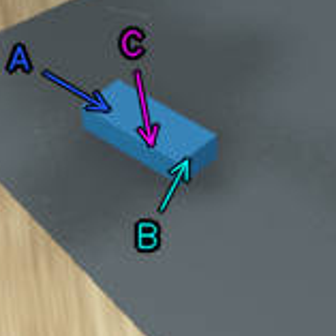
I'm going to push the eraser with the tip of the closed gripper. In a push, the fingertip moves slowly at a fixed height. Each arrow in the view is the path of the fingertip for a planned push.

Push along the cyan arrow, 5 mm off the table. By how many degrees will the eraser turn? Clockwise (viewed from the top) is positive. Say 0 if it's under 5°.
-24
